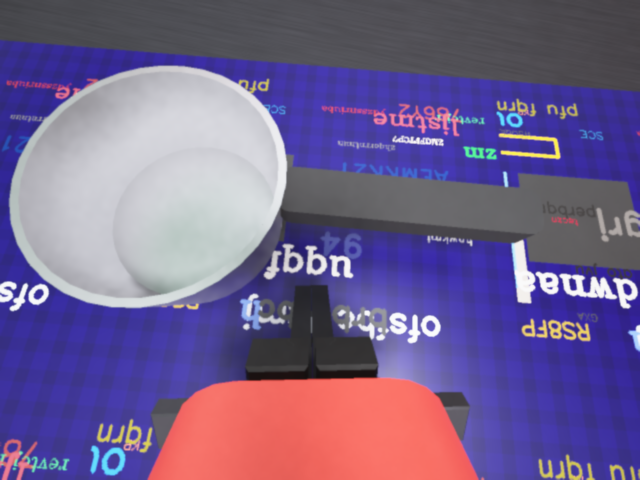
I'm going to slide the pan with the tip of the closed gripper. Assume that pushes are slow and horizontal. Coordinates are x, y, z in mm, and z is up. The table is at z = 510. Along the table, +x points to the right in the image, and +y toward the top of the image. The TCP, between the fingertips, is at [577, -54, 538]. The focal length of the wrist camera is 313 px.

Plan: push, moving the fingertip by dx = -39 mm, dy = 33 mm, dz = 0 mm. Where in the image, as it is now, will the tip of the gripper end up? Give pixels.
[235, 235]

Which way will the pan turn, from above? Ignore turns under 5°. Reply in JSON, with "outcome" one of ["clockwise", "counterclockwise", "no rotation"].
{"outcome": "no rotation"}

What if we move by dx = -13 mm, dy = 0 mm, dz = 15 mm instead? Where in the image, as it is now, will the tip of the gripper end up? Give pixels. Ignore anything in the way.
[280, 298]

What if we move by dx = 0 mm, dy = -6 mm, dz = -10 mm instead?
[311, 317]

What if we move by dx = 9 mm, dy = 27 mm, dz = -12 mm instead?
[328, 253]

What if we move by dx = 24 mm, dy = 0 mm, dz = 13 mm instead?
[366, 299]

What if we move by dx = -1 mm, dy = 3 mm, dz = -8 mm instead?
[310, 298]

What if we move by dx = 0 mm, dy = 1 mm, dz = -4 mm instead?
[311, 301]

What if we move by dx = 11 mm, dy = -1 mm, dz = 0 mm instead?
[335, 304]
